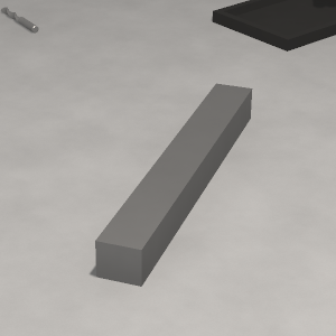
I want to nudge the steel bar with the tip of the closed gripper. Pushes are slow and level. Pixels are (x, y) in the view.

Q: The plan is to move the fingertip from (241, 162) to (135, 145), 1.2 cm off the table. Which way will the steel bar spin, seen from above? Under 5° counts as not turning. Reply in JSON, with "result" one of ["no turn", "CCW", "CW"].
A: {"result": "CCW"}

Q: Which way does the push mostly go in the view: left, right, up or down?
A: left
